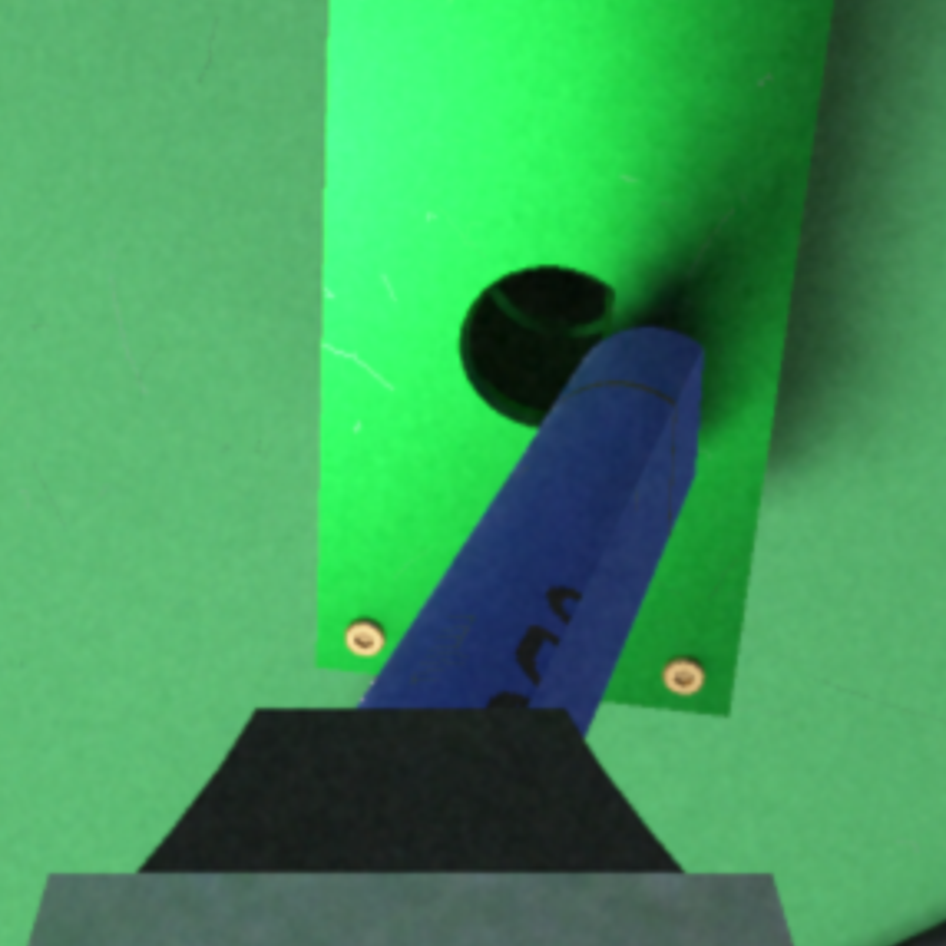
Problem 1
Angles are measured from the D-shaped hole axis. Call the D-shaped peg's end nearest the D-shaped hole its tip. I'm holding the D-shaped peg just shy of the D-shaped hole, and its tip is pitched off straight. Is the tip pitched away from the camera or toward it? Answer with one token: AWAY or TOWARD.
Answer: AWAY

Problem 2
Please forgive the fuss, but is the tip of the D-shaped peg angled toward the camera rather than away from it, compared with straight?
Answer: No

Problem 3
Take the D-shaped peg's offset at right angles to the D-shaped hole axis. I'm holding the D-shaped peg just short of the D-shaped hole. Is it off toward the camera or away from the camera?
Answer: It's off away from the camera.

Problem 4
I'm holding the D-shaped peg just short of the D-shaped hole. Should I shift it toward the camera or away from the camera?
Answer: I should shift it toward the camera.

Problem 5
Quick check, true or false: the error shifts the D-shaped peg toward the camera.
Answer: False

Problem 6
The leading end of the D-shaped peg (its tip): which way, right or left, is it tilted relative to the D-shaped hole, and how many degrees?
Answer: Right, 10°

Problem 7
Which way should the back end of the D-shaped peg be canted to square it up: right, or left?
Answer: It should be canted right.

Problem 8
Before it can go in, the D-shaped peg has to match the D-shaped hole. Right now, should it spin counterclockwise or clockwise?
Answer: clockwise

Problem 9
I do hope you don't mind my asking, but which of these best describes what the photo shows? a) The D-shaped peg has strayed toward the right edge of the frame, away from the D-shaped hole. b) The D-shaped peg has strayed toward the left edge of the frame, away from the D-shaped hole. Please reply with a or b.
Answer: a
